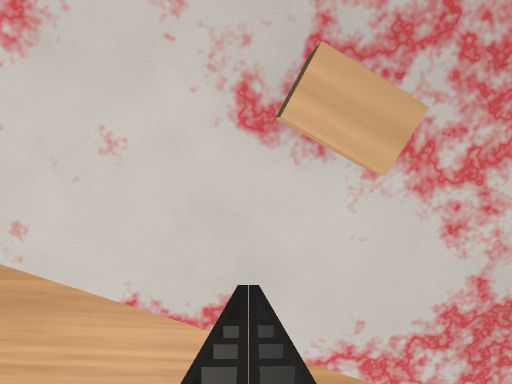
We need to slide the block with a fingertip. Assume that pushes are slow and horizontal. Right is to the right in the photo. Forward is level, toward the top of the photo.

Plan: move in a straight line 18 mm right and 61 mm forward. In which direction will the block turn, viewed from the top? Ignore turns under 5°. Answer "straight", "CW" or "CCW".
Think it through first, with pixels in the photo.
The push goes from (248, 296) to (305, 116).
In the photo, it goes mostly up.
The center of mass is at (345, 113).
The push's line passes left of the center of mass.
Pushing up, left of the center of mass, turns it clockwise.
Answer: CW

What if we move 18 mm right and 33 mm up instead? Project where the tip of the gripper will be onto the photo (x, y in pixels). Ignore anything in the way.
(324, 370)

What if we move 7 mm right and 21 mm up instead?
(273, 336)

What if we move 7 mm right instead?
(269, 296)

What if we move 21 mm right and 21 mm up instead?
(322, 335)
